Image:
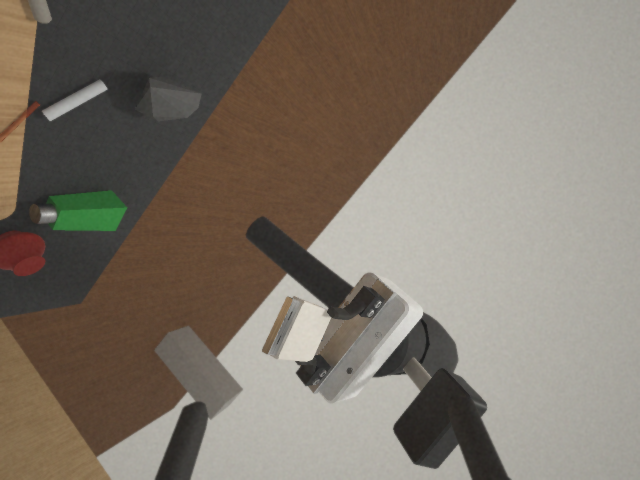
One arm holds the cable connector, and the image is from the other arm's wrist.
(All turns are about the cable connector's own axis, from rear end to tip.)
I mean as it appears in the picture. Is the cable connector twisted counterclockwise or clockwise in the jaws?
Counterclockwise
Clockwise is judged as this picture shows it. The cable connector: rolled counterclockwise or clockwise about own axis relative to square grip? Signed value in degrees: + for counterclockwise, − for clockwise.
18
